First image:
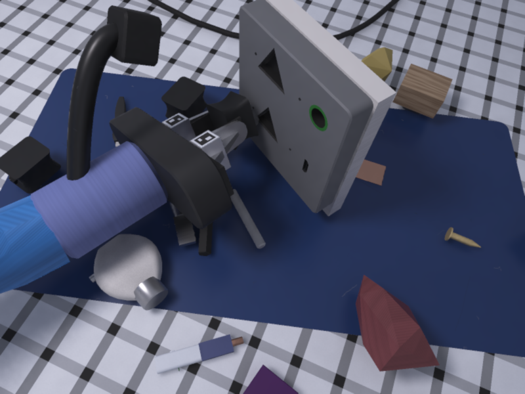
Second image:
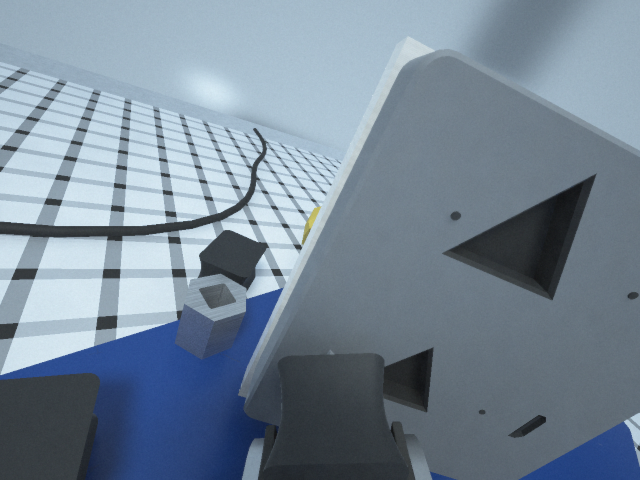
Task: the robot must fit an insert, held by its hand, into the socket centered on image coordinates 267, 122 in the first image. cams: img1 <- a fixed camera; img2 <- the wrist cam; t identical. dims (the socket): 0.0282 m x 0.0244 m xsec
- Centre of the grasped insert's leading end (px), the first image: (250, 110)
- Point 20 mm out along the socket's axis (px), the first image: (245, 133)
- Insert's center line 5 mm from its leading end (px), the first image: (245, 112)
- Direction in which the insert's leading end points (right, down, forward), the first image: [0.77, -0.54, 0.34]
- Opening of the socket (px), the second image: (399, 383)
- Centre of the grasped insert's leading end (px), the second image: (331, 373)
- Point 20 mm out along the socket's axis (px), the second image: (414, 457)
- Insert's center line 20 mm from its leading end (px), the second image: (334, 448)
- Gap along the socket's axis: 1 mm
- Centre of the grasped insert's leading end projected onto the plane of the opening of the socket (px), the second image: (331, 370)
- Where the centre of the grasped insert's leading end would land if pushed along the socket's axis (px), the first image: (251, 109)
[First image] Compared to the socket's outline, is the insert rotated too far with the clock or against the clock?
against
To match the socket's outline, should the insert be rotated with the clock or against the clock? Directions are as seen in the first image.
with
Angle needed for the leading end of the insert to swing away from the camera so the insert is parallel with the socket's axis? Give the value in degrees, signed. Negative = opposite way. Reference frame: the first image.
-2
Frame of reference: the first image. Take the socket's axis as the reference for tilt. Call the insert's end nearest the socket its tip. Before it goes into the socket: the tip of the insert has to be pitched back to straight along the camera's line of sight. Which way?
Toward the lens
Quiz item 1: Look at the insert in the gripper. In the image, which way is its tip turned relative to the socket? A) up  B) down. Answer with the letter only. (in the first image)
A
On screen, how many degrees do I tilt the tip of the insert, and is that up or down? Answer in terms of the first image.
4°, down
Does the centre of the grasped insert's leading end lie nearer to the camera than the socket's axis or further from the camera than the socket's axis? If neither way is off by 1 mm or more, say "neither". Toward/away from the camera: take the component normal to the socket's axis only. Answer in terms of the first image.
Further
